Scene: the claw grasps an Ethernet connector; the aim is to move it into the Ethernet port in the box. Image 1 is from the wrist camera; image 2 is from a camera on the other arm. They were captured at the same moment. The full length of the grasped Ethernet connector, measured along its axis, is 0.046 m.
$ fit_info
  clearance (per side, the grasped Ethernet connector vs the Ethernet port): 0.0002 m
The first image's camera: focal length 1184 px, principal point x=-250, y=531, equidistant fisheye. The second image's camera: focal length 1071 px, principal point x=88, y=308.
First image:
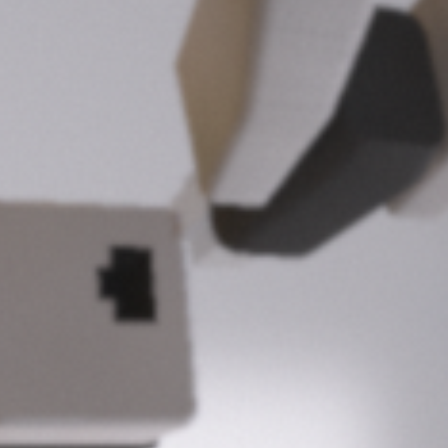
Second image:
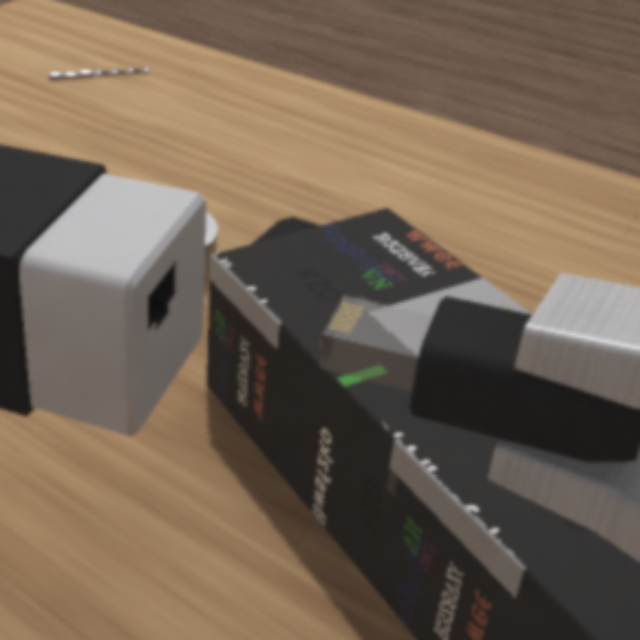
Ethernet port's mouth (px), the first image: x=133, y=284
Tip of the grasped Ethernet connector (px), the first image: x=210, y=225
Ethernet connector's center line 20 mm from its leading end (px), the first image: x=275, y=169
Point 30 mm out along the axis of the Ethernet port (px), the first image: x=206, y=223
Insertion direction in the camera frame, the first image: [0.00, 0.06, 1.00]
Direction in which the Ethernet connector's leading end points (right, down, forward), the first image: [-0.01, 0.08, 1.00]
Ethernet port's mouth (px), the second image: x=162, y=295
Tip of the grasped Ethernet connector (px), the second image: x=331, y=331
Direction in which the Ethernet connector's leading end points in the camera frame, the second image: [-0.89, -0.23, 0.40]
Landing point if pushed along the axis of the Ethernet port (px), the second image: x=162, y=290
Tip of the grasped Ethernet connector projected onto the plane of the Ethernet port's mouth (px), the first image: x=138, y=284
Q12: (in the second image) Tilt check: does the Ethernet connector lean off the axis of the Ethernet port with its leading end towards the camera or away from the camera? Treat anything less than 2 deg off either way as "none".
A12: none
